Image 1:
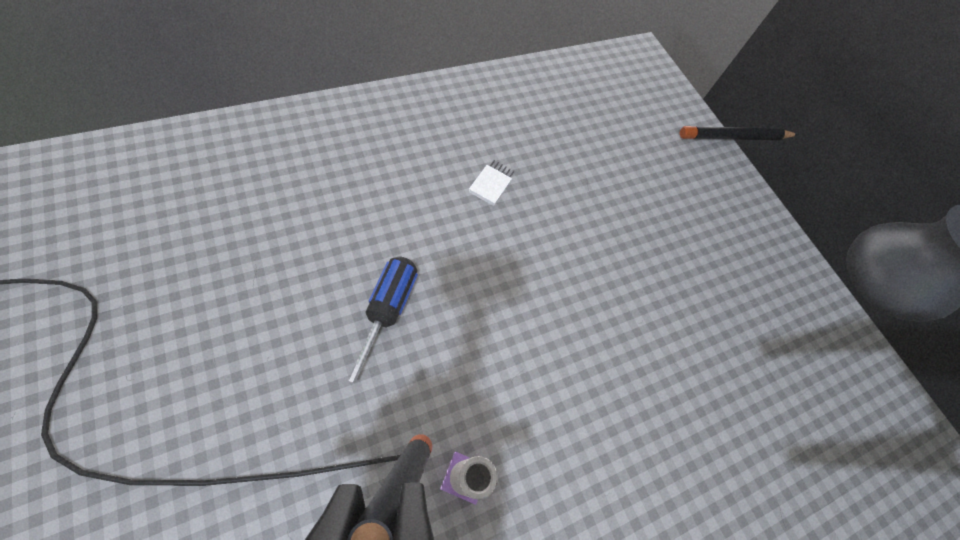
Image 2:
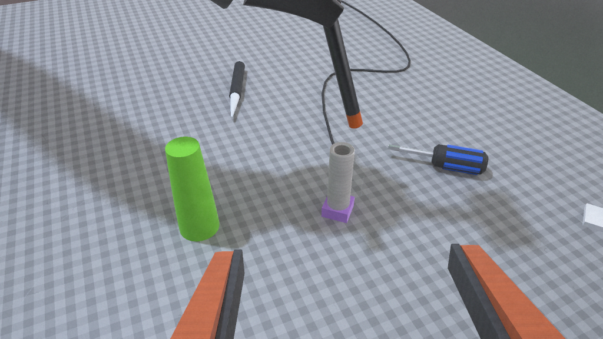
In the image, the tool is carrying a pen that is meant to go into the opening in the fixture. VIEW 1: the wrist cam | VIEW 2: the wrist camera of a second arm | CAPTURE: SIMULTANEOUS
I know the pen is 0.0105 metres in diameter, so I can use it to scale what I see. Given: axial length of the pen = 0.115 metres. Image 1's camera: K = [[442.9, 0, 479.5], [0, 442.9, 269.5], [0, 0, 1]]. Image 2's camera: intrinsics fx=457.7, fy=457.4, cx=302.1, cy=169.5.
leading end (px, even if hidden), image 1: (420, 446)
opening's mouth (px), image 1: (478, 477)
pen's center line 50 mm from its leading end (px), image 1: (402, 480)
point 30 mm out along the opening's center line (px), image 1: (489, 477)
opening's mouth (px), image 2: (342, 149)
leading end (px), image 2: (356, 125)
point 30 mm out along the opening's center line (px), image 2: (344, 112)
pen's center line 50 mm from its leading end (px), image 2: (340, 62)
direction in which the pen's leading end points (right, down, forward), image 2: [0.27, 0.80, 0.54]
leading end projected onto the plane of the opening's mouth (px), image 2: (356, 127)
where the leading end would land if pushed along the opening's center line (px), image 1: (420, 446)

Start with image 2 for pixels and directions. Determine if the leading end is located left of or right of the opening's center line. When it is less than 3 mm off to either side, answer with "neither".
right

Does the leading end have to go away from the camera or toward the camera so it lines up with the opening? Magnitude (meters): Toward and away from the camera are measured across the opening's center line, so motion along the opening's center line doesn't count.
toward, 0.0275 m

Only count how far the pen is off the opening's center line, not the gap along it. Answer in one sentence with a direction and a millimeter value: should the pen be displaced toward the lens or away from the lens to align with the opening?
It should be displaced 27.5 mm toward the lens.

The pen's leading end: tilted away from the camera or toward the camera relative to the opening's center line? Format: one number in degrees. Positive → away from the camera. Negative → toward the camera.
-5

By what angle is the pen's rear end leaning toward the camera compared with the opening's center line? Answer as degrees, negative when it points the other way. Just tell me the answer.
-5

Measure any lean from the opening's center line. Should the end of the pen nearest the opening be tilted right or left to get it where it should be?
left

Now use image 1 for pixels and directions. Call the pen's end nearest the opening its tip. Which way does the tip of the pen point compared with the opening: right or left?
Right

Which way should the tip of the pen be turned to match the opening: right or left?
Left
